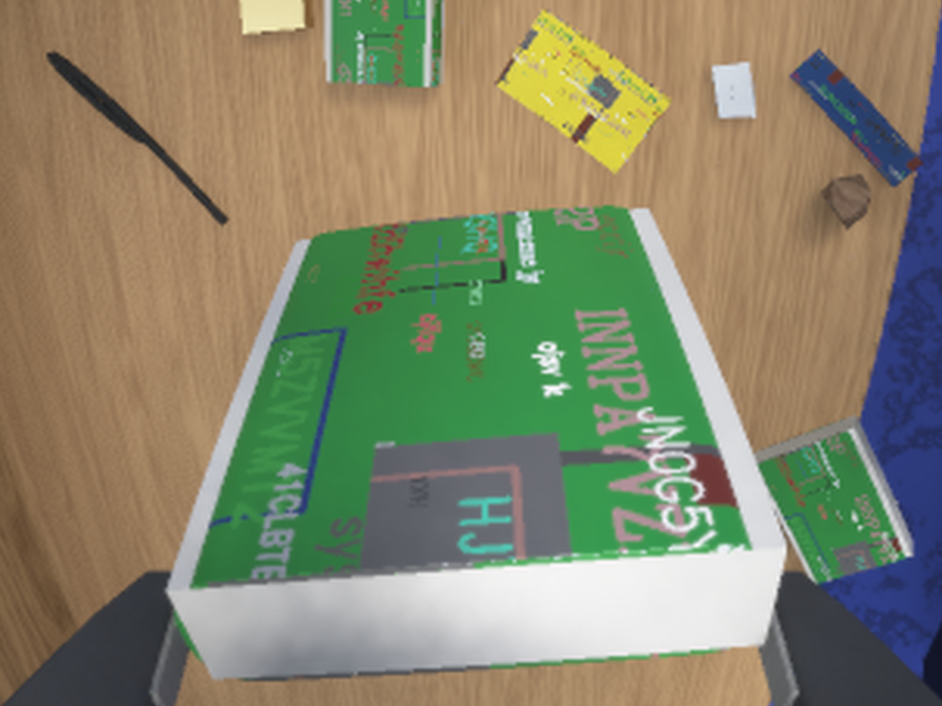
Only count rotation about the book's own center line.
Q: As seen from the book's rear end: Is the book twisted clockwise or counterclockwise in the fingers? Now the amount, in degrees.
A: Counterclockwise, 6°
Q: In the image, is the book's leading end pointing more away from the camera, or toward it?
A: Away
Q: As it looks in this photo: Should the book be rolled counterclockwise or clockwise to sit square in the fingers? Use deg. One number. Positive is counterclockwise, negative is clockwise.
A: -6
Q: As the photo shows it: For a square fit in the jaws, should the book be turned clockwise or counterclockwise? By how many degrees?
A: Clockwise, 6°
